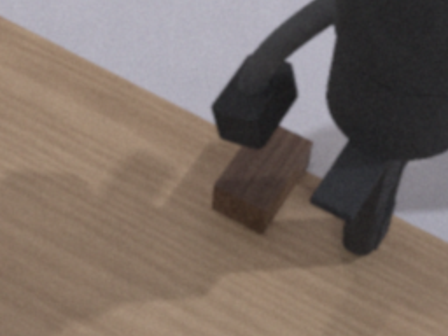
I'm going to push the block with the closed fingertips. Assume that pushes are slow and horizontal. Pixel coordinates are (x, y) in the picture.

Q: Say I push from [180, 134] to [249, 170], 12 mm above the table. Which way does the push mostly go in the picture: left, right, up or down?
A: right

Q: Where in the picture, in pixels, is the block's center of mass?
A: [262, 175]

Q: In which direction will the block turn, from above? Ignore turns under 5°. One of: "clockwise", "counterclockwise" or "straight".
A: straight
